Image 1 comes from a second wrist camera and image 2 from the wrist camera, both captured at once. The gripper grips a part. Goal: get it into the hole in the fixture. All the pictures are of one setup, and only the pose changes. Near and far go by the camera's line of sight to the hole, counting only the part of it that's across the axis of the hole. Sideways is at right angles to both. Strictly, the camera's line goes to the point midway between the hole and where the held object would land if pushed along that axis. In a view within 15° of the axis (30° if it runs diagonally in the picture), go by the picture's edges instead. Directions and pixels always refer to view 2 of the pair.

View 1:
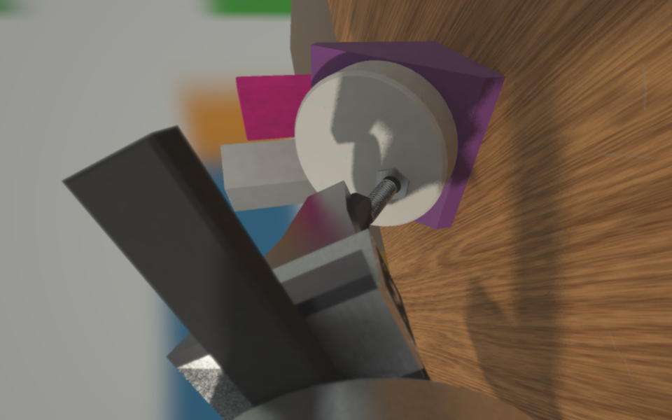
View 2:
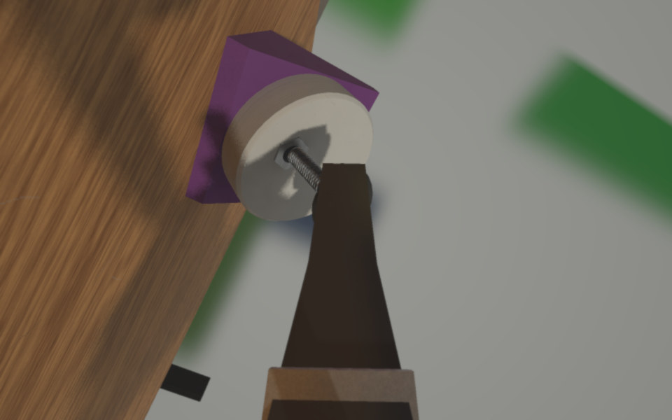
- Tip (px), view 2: [295, 154]
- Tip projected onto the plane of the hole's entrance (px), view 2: [294, 152]
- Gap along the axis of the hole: 1.5 mm

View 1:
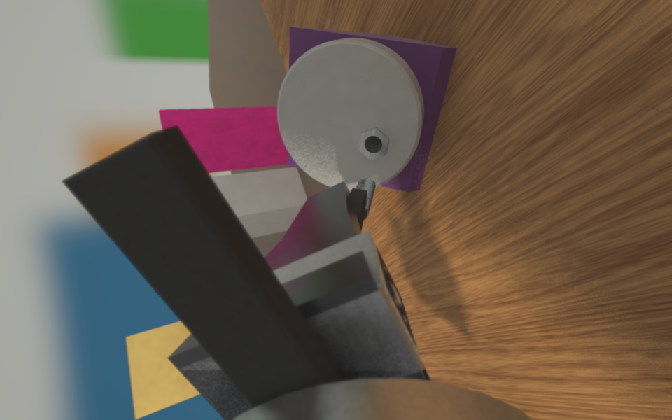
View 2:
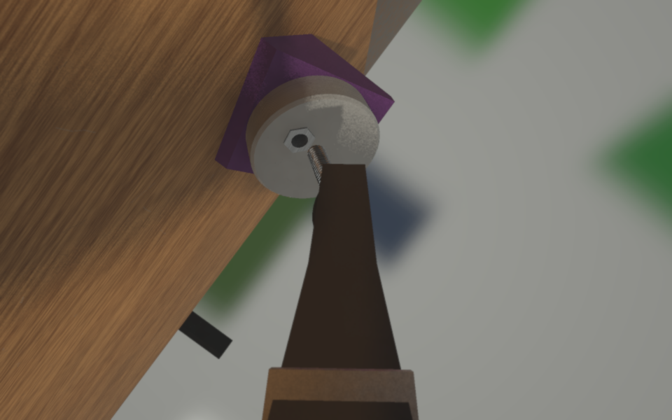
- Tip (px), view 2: [316, 152]
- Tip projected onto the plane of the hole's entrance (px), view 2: [304, 121]
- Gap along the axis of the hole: 26.2 mm

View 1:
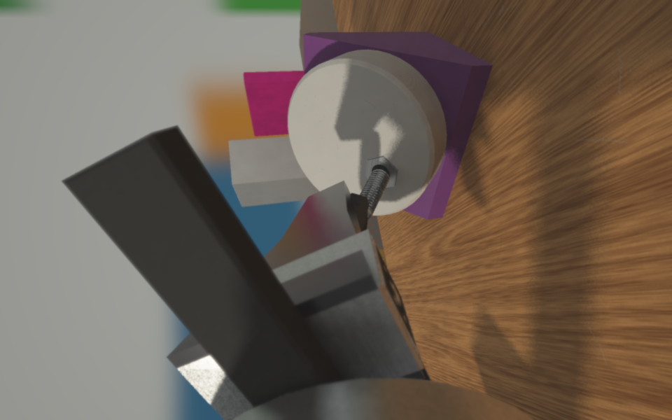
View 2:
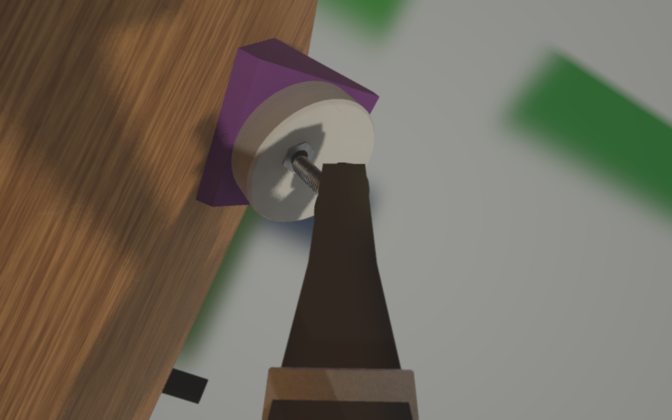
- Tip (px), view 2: [299, 163]
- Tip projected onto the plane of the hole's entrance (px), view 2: [296, 159]
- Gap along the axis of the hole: 4.0 mm

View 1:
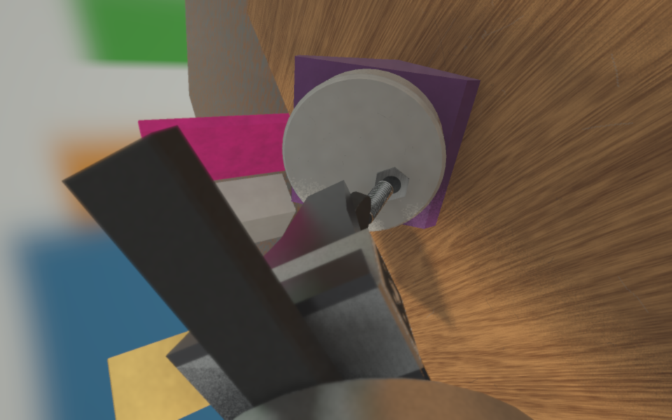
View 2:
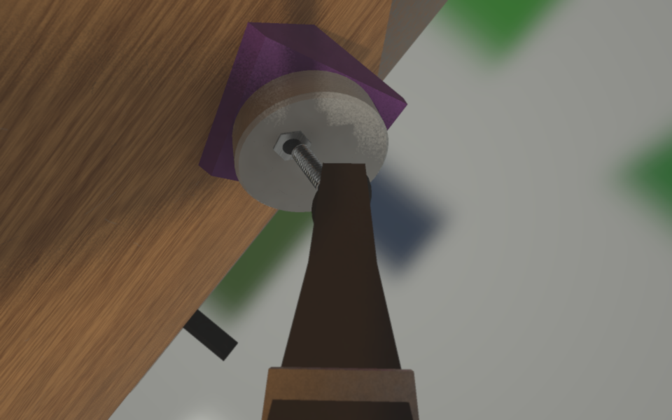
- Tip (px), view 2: [299, 151]
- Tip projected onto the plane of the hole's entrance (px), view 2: [298, 146]
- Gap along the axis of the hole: 3.7 mm

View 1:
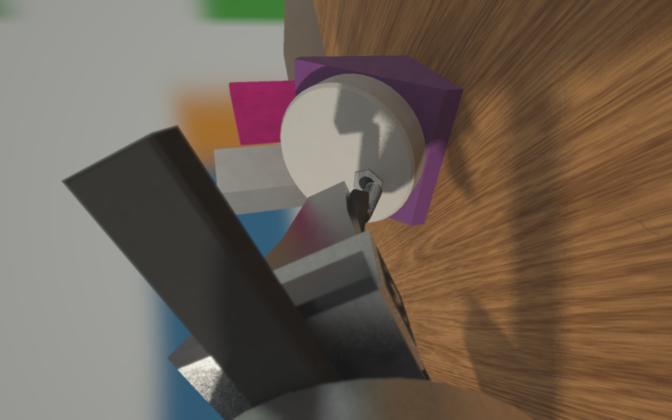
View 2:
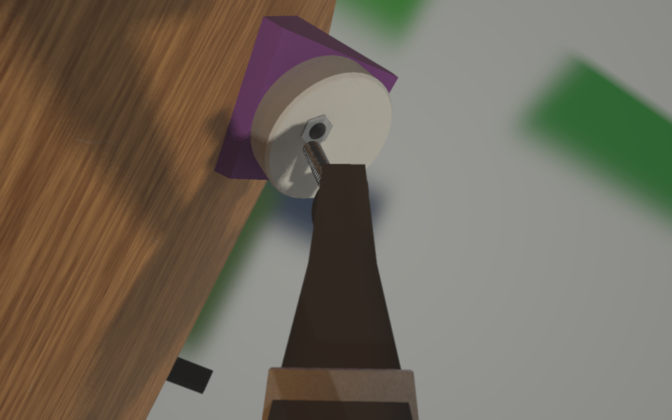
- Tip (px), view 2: [311, 147]
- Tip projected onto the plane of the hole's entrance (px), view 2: [302, 136]
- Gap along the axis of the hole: 9.6 mm
